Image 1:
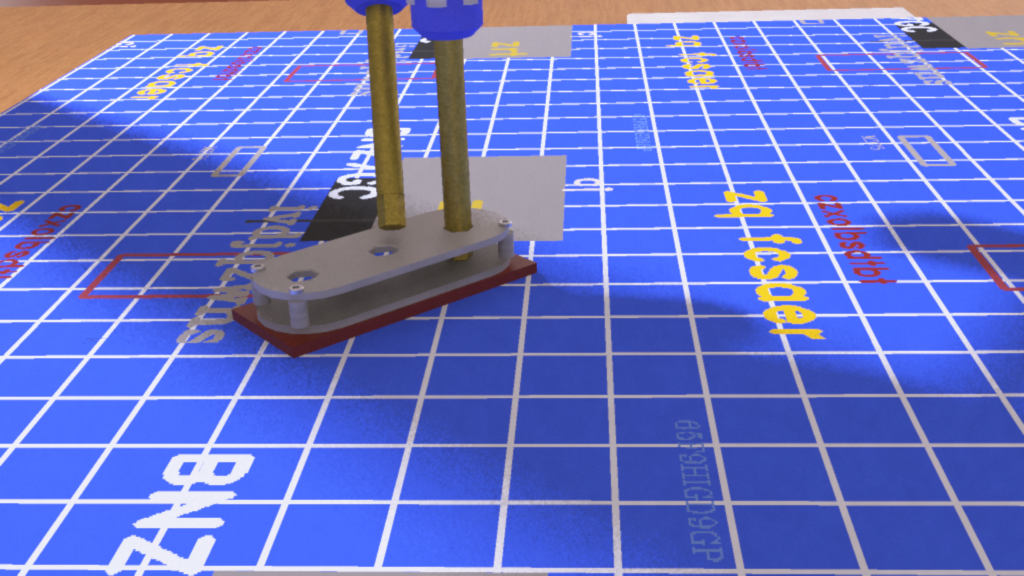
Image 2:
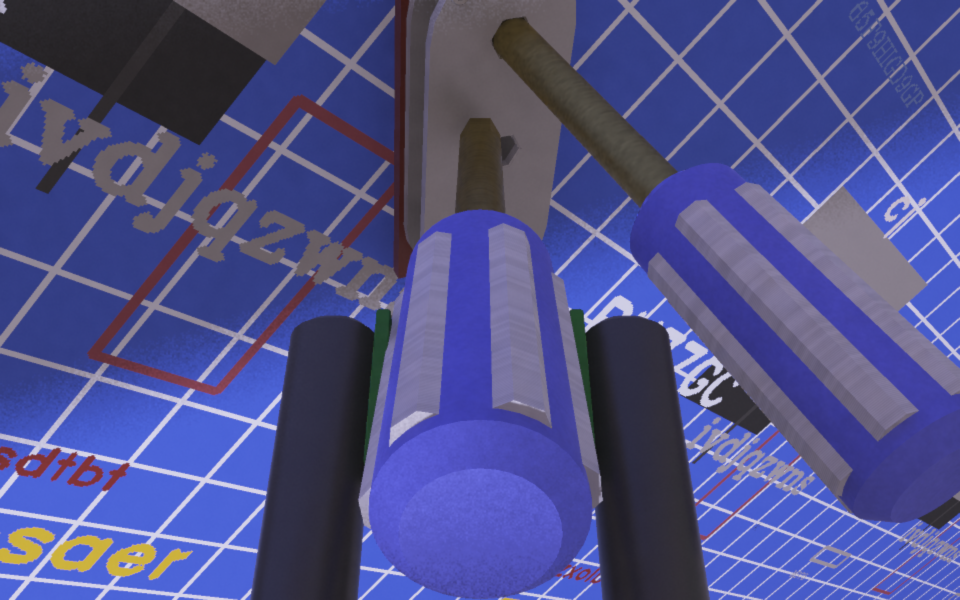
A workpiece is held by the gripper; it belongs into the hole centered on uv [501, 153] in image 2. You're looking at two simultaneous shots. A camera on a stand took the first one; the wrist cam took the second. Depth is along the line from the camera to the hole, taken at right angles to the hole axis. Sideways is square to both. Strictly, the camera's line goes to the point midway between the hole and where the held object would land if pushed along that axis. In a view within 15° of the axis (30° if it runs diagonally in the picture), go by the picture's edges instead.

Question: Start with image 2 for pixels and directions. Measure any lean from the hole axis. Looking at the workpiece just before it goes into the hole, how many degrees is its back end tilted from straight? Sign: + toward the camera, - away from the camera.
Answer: +29.2°
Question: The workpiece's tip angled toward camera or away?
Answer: away
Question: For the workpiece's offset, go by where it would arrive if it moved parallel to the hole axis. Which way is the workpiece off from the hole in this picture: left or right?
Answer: left
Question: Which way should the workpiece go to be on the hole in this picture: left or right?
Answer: right
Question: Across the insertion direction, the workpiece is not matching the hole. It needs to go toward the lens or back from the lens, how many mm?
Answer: Back from the lens, 10.7 mm.
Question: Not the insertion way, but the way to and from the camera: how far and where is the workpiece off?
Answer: 10.7 mm too close to the camera
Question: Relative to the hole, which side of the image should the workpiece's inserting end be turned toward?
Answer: Left
